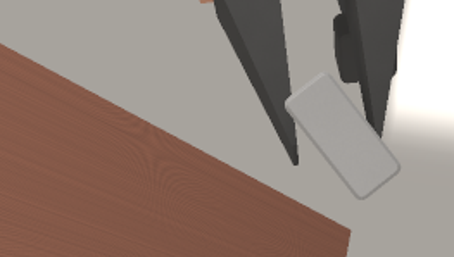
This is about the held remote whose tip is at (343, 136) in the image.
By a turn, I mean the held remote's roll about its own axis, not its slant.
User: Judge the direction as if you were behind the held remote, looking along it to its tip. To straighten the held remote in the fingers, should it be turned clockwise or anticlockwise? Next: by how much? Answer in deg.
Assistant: 32° anticlockwise
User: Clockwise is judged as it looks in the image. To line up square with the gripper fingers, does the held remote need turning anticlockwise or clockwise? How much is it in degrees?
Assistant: 32° clockwise
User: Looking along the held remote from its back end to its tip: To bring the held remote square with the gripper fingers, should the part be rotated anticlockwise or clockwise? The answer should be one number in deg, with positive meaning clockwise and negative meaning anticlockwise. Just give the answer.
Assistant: -32
